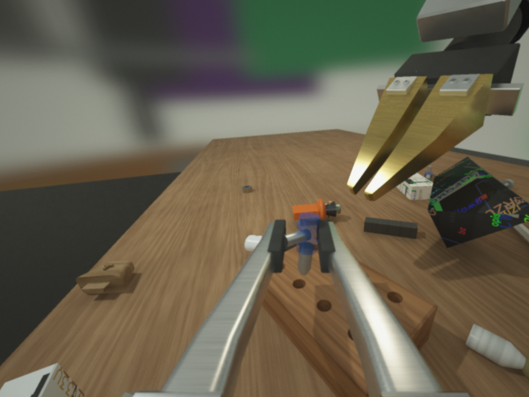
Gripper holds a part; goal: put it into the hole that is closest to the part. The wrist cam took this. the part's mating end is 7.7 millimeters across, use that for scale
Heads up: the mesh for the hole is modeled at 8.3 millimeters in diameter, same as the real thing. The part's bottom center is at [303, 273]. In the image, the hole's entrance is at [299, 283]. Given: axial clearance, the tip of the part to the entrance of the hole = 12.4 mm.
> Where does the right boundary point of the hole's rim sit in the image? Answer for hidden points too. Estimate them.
[305, 283]
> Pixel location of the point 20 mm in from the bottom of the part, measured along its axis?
[306, 242]
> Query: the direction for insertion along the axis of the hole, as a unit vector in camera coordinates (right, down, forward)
[0.05, 0.90, 0.42]
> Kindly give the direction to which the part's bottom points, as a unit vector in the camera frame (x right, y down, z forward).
[-0.09, 0.94, 0.34]
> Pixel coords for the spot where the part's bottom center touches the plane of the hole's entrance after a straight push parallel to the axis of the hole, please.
[304, 289]
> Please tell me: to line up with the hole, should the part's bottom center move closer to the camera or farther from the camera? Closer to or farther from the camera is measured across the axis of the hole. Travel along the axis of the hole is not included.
Farther
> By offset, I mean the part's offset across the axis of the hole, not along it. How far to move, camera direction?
5.1 mm away from the camera.
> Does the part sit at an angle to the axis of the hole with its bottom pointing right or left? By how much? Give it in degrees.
8° left
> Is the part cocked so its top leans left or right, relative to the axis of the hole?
Right
